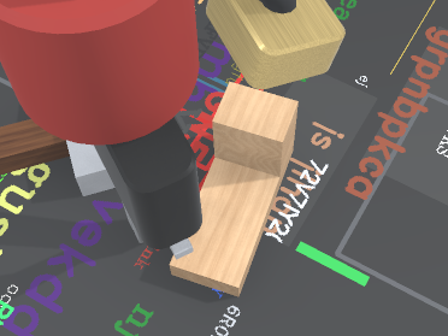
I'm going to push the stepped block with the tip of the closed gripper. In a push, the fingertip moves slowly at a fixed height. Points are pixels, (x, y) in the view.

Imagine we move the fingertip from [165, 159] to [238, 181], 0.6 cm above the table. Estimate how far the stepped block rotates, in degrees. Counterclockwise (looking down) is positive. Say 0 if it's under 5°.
0
